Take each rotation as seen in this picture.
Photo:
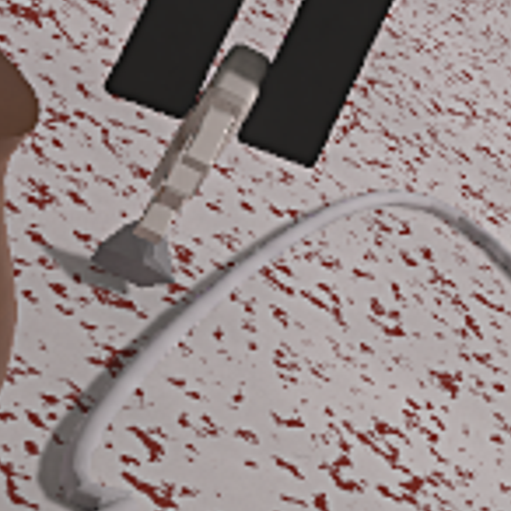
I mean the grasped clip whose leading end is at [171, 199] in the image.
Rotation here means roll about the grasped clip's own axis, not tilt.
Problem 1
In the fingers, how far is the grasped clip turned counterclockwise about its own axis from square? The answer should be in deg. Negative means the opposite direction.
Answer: -6
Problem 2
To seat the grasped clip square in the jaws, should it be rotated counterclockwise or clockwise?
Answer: Counterclockwise
